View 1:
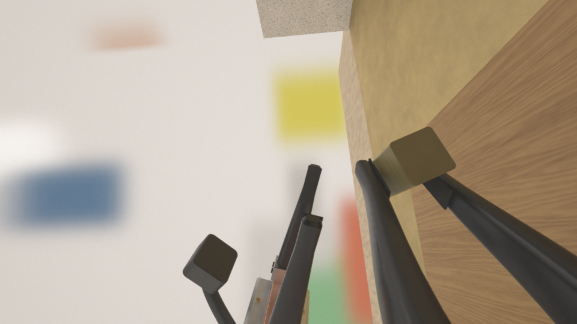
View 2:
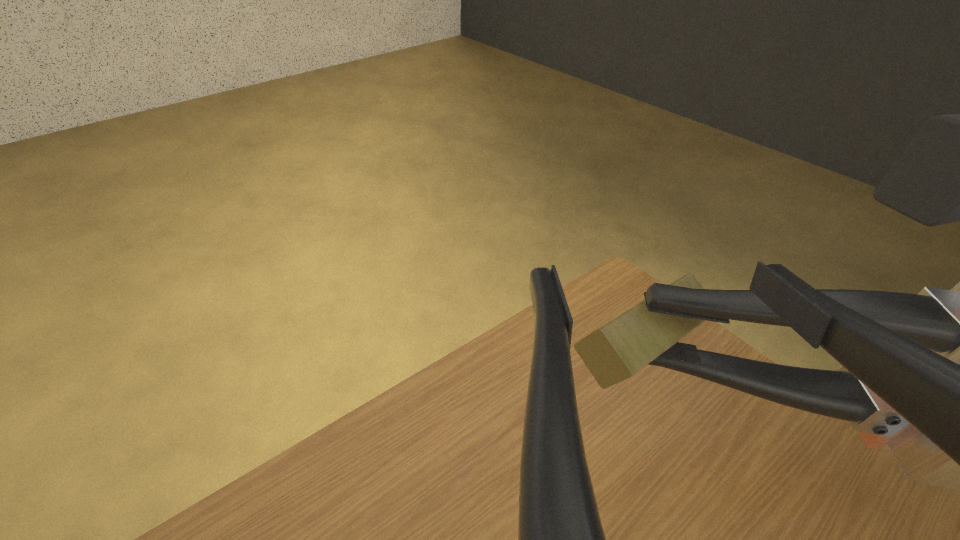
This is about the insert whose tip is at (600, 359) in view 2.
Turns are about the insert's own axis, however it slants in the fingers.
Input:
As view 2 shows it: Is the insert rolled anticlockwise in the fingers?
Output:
no

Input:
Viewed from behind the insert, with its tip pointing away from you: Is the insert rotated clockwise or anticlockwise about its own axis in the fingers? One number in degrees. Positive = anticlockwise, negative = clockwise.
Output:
23

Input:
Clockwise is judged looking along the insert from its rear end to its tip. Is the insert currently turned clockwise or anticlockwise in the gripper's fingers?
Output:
anticlockwise
